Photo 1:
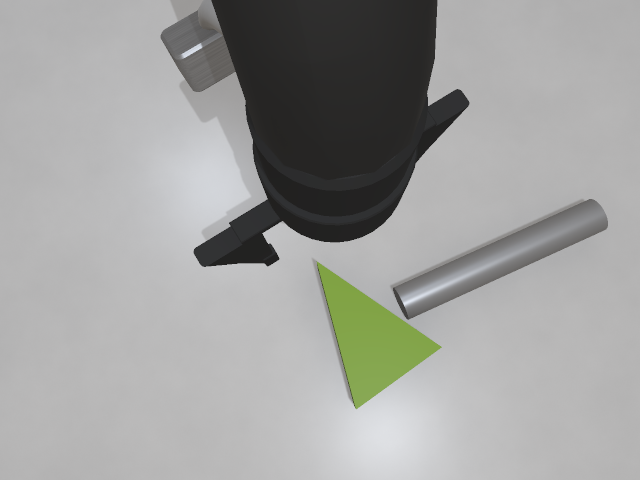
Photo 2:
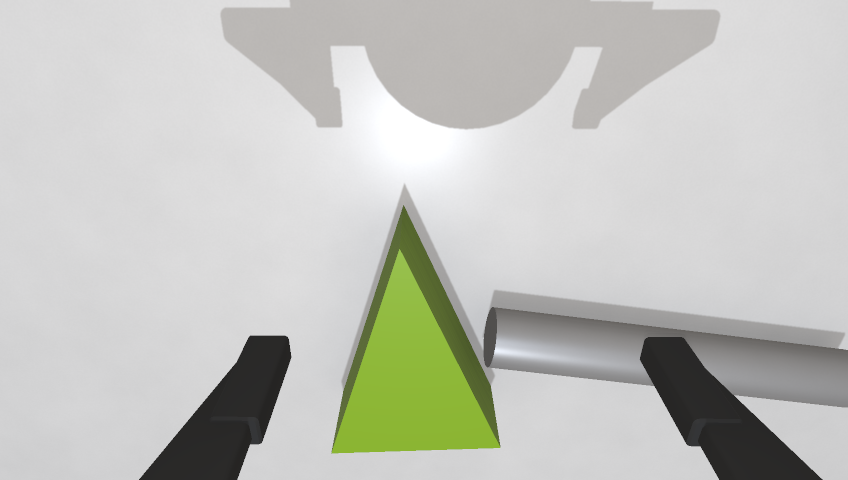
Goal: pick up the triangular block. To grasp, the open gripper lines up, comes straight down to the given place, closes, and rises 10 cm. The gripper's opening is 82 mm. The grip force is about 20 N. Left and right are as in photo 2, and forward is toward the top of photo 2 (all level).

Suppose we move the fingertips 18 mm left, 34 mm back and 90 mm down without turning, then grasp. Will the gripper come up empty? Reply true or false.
false

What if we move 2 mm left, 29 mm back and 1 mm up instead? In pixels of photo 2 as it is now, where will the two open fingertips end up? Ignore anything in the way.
[295, 440] and [613, 442]

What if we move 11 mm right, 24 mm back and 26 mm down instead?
[357, 353] and [631, 354]
